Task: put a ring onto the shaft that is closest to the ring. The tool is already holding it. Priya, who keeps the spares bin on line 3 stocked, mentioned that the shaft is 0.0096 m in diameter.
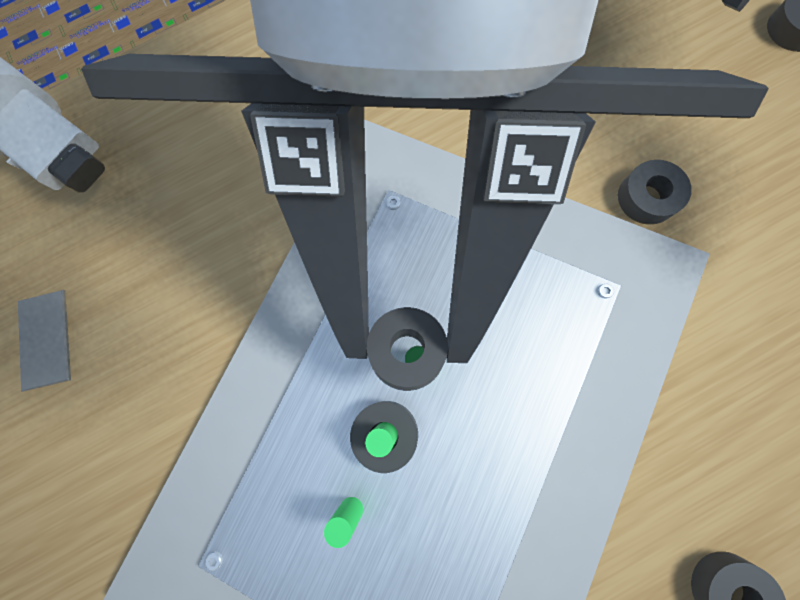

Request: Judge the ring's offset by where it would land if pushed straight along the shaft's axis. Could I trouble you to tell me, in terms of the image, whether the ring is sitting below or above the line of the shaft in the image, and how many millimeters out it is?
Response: Above, 1.9 mm
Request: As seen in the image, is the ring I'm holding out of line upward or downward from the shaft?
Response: upward
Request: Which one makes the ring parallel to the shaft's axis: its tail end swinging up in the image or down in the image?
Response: Down
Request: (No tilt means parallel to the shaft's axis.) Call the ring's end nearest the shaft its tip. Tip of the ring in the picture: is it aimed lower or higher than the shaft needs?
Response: lower
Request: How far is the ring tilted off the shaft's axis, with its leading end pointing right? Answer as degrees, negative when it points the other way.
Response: -3
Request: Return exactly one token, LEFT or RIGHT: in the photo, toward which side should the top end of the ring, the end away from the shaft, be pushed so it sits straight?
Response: LEFT
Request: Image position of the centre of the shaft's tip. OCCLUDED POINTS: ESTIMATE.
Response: (417, 358)
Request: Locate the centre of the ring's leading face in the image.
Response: (407, 352)
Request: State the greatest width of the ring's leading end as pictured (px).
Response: 76 px
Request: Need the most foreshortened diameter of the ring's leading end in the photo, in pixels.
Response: 74 px
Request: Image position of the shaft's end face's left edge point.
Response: (404, 358)
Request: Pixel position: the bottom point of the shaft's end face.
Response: (417, 372)
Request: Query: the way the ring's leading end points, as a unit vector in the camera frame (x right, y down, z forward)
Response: [0.01, 0.34, 0.94]
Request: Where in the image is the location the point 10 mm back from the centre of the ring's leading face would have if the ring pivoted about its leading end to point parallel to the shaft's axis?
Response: (405, 350)
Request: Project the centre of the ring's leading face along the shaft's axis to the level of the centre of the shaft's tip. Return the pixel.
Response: (407, 353)
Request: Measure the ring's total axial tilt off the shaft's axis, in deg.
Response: 9°
